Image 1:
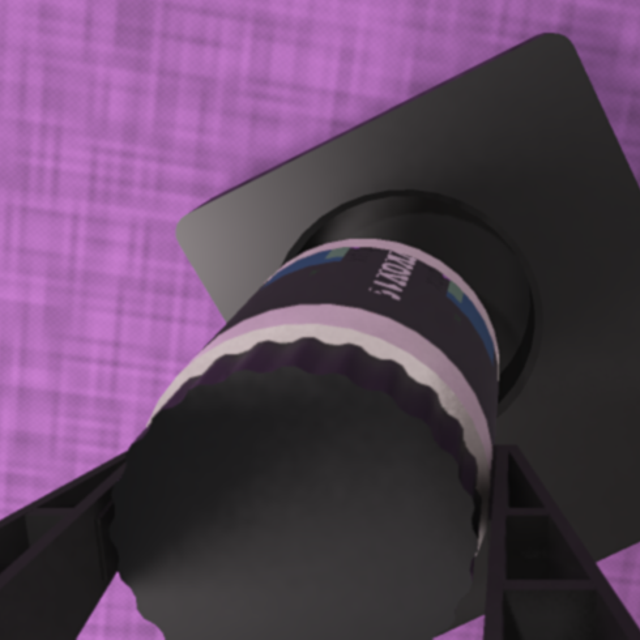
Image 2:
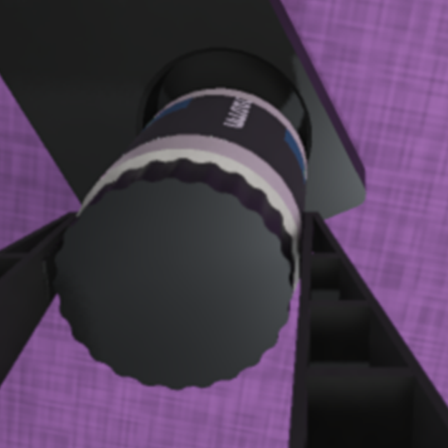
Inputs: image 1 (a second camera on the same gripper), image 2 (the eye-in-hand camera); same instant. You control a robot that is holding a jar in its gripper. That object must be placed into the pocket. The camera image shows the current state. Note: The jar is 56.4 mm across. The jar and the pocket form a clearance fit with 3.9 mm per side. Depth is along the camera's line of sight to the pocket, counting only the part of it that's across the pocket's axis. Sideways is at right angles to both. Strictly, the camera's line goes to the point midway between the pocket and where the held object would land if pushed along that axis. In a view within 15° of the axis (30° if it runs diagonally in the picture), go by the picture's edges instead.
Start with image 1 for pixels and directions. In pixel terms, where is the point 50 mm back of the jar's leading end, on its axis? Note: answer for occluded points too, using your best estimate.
(323,470)
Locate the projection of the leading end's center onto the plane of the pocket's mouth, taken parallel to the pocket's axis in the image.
(382,320)
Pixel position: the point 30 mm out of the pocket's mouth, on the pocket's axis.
(398,366)
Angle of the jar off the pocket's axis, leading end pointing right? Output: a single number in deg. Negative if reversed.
3
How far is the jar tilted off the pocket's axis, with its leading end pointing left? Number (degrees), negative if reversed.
-3
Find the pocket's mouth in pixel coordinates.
(407,324)
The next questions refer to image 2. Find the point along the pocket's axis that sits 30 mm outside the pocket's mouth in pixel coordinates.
(204,165)
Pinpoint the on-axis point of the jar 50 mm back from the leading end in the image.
(192,243)
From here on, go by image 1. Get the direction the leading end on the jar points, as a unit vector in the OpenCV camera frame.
[0.00, -0.25, 0.97]
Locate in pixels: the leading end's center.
(370,361)
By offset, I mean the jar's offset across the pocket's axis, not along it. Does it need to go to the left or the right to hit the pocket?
right
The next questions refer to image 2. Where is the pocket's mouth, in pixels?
(223,134)
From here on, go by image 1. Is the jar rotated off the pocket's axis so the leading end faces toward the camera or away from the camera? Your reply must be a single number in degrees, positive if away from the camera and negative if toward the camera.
-2
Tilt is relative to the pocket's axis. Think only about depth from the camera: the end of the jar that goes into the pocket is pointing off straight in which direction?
Toward the camera
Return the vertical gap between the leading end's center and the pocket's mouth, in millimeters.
29.5 mm
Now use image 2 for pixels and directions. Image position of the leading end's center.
(223,168)
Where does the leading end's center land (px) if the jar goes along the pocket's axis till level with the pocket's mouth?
(239,137)
